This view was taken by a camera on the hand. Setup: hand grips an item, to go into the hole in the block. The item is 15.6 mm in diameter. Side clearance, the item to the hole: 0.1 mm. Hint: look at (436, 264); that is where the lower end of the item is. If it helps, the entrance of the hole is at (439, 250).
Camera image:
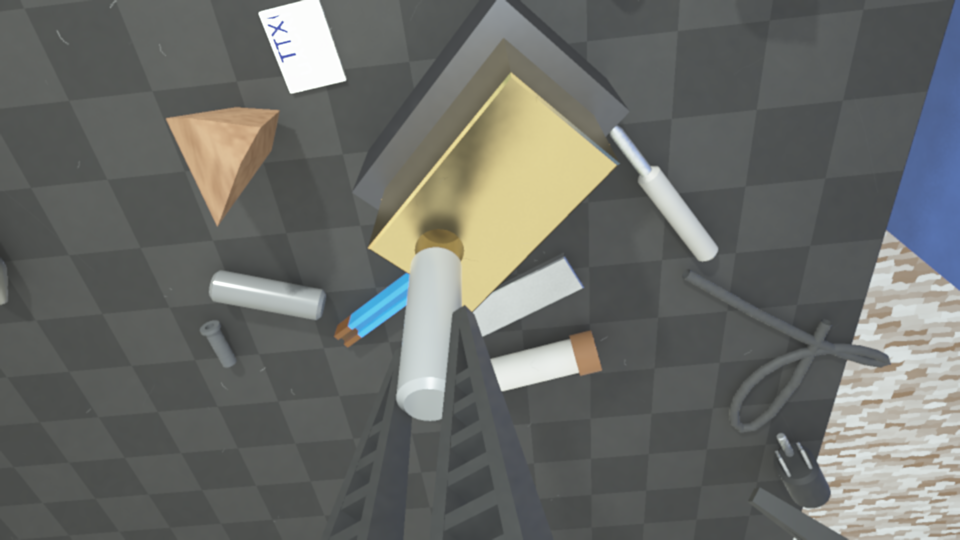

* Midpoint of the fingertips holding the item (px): (434, 332)
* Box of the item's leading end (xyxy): [416, 248, 456, 279]
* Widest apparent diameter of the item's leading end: 39 px
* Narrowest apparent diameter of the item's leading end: 30 px
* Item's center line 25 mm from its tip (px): (433, 321)
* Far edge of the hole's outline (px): (437, 271)
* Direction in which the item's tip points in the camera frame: [-0.02, -0.63, 0.78]
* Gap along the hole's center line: 9 mm
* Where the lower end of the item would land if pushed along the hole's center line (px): (437, 249)
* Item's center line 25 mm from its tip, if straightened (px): (431, 313)
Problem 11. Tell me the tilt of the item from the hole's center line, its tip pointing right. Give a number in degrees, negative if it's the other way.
-1
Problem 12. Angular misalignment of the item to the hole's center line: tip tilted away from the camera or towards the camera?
Towards
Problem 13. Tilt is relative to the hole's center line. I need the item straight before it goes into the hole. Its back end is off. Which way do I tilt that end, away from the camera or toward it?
Toward the camera.
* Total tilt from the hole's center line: 6 deg
